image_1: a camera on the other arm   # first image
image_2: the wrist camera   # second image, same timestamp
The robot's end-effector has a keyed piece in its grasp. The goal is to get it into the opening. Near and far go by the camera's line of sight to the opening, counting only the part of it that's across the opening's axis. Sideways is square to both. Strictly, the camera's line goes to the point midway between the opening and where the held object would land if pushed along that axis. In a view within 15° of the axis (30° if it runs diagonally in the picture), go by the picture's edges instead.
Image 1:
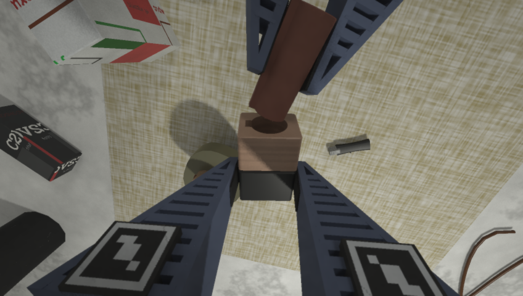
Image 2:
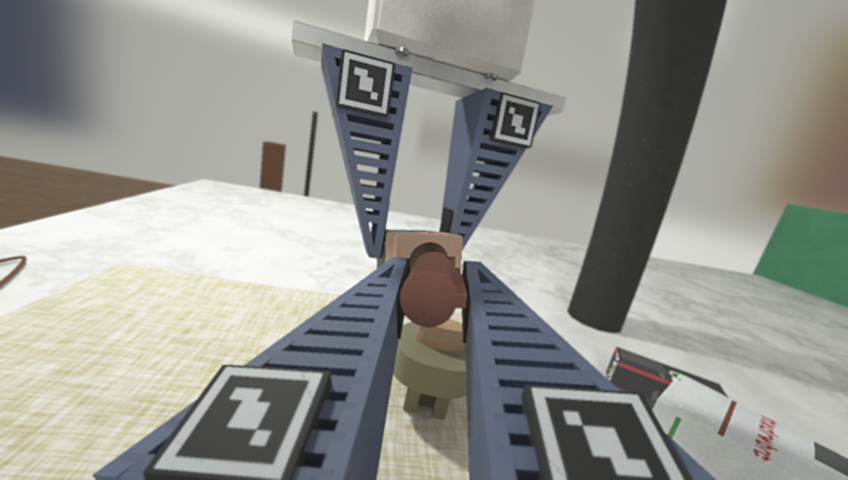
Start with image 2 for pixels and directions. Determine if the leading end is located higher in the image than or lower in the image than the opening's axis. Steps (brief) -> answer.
Leading end at (433, 271), opening at (429, 263)
Gap along the axis ≈ 4.0 mm
Pushed straight in, it lands at (429, 269)
Its miss has a component of 4.9 px down in the image
Scale that way ≈ 2.86 px/mm
Offset = 4.9 / 2.86 = 1.7 mm
Final answer: lower
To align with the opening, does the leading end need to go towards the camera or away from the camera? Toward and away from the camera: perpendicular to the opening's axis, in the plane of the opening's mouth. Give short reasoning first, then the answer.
Image 2: leading end at (433, 271), opening at (429, 263)
Image 1: leading end at (268, 112), opening at (269, 123)
Let g be the gap along the axis, d the offset away from image 2's camera, and s the offset downward in image 2
s ≈ 1.7 mm
In image 2 it looks 2.3 mm out along the axis: 0.34 g + 0.94 d - 0.02 s = 2.3
In image 1 it looks 4.5 mm out along the axis: 0.87 g + 0.17 d + 0.46 s = 4.5
Solving: g = 4.1 mm, d = 1.0 mm
Final answer: towards
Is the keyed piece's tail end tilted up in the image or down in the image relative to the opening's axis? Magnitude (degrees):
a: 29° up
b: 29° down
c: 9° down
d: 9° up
c
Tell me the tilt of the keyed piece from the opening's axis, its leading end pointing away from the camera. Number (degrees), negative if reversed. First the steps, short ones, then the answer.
Leading end at (433, 271)
30 mm back along its center line: (429, 291)
If it were straight, that would be at (470, 290)
The difference has a component of 33.4 px towards the camera
At about 3.57 px/mm, that's 33.4 / 3.57 = 9.4 mm
Its tail end leans asin(9.4 / 30) = 18° that way, so its leading end points away from the camera
Final answer: 18
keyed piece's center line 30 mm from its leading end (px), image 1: (305, 35)
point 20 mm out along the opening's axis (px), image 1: (272, 74)
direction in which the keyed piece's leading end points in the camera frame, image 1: [-0.38, 0.75, 0.54]
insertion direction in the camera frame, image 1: [-0.03, 0.79, 0.61]
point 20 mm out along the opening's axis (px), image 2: (450, 273)
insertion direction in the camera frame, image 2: [-0.30, -0.10, 0.95]
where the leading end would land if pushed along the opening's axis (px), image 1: (268, 121)
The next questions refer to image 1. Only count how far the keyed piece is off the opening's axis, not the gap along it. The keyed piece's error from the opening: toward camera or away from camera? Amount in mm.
Away from camera, 2.0 mm.
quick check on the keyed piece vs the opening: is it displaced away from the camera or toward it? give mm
away from the camera, 2.0 mm
